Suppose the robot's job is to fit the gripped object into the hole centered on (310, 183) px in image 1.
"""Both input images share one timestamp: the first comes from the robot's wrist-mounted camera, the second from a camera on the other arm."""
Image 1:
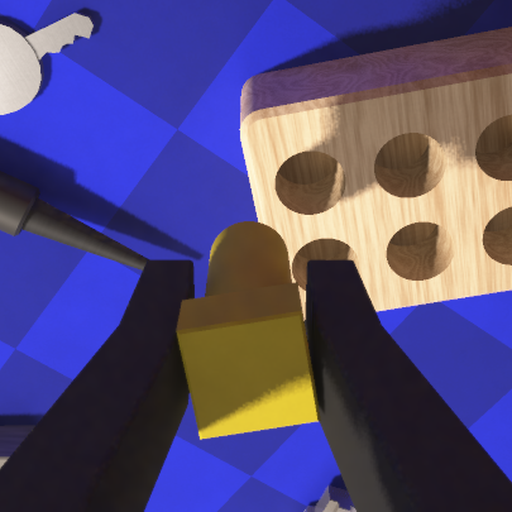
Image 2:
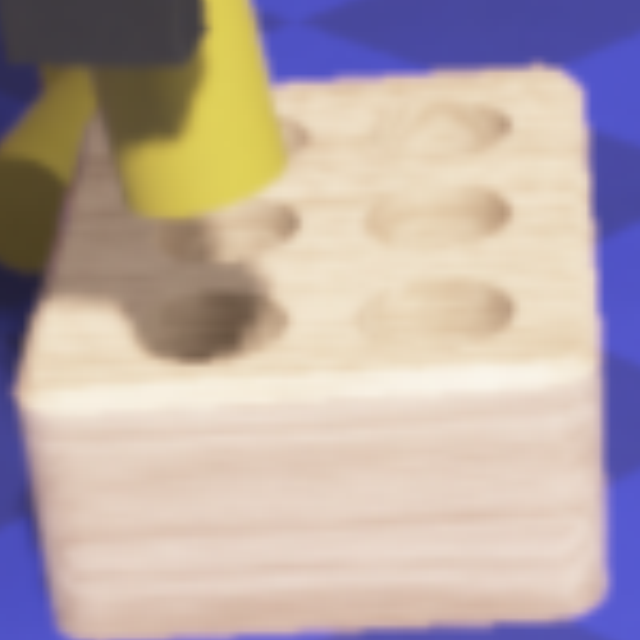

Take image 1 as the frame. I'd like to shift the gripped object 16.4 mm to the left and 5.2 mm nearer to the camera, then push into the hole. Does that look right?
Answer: Not yet. That move goes the wrong way. Swing the gripped object's tail end 8 deg further from the camera, pivoting on its tip. Shift the gripped object 16.4 mm to the right and 5.2 mm nearer to the camera. Then guide it straight in.
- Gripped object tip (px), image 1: (249, 258)
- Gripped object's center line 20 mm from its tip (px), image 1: (249, 299)
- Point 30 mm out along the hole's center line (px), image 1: (321, 243)
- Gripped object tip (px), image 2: (205, 180)
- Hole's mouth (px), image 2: (210, 326)
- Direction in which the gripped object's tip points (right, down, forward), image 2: [0.22, 0.79, 0.57]
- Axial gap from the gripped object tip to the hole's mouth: 25.3 mm
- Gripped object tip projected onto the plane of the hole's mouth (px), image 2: (230, 394)
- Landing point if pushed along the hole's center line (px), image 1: (249, 206)
